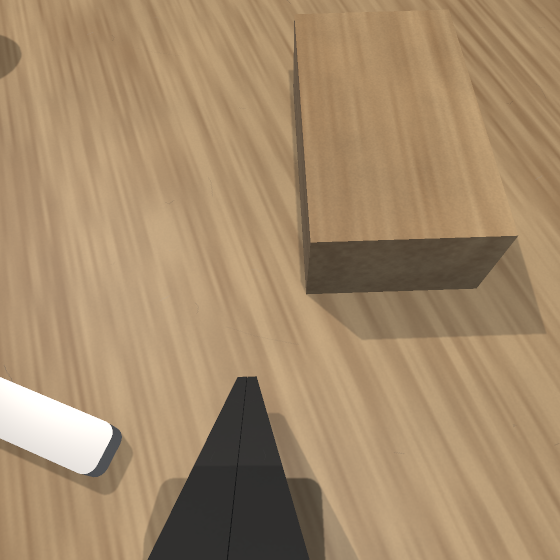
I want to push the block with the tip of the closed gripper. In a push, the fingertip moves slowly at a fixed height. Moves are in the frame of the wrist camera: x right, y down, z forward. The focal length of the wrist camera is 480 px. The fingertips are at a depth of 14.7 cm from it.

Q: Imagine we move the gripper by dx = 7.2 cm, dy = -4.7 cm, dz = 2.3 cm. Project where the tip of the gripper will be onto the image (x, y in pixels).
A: [455, 241]

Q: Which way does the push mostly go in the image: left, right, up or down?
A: right

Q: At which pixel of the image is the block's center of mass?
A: [381, 144]

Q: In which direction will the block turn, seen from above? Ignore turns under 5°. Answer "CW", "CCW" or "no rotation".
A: CCW

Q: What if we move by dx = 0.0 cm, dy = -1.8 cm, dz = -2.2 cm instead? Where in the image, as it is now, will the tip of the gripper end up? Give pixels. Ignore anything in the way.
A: [242, 339]

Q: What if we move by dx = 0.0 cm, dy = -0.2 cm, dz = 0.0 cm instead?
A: [248, 382]

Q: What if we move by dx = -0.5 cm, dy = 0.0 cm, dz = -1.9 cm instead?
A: [224, 404]

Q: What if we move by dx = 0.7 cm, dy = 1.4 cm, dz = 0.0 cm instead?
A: [272, 434]

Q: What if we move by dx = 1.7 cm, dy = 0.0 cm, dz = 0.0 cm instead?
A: [304, 389]
